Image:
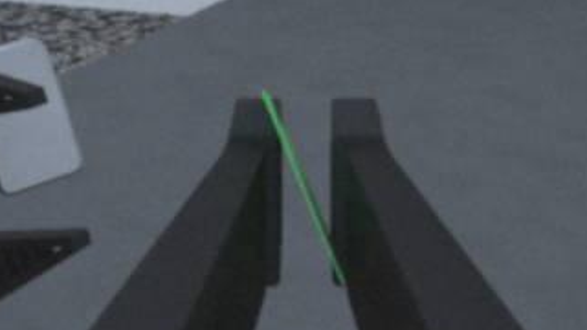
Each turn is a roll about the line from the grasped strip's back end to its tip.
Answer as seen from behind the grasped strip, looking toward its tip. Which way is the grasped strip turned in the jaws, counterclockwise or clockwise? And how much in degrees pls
counterclockwise, 23 degrees

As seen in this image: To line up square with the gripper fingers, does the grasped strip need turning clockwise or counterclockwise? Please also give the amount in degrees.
clockwise, 23 degrees
